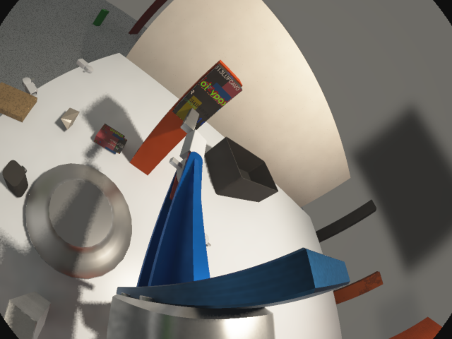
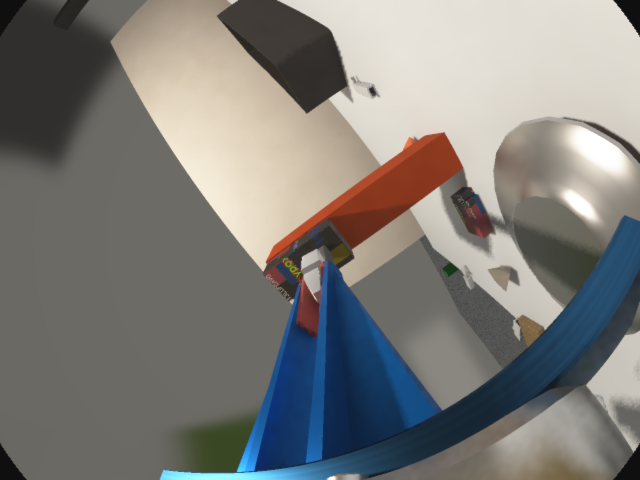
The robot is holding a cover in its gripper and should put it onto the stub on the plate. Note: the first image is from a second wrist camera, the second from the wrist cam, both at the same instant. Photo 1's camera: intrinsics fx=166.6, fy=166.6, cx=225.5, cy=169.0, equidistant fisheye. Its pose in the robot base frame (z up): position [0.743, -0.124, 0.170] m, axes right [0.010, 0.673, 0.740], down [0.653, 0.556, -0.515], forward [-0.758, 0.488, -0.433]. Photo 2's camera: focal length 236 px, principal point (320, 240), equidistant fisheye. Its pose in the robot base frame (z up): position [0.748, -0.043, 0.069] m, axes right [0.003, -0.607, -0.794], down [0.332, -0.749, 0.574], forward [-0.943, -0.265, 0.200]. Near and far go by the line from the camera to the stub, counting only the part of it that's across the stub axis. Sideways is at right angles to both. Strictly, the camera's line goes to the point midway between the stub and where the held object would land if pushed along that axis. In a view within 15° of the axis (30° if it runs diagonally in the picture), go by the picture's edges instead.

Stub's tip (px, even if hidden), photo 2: (327, 275)
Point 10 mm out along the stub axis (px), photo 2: (327, 283)
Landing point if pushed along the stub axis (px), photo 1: (196, 137)
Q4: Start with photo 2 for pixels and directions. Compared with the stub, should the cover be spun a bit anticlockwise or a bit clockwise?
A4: anticlockwise
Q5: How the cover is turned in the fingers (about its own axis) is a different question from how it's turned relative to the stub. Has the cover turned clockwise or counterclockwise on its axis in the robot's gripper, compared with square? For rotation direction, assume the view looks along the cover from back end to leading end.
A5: Clockwise
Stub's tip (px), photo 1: (187, 129)
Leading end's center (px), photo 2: (315, 263)
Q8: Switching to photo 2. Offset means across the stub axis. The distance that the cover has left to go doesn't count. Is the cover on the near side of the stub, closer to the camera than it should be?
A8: Yes
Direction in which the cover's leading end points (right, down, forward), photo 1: [0.03, -0.77, 0.64]
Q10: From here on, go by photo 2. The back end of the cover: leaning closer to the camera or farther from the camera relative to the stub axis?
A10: Closer
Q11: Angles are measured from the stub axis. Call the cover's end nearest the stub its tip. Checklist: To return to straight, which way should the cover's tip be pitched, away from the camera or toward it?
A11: The tip should be pitched 9.0° toward the camera.
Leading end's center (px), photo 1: (196, 137)
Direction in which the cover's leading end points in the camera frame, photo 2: [-0.06, -0.18, 0.98]
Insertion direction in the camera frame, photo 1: [-0.01, -0.65, 0.76]
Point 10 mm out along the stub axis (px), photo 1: (184, 135)
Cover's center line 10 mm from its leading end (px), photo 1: (194, 145)
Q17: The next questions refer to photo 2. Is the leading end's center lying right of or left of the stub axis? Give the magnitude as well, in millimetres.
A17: 7 mm left
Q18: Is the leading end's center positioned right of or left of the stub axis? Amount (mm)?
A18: 7 mm left
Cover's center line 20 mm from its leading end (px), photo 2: (317, 274)
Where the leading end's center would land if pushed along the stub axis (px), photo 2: (315, 262)
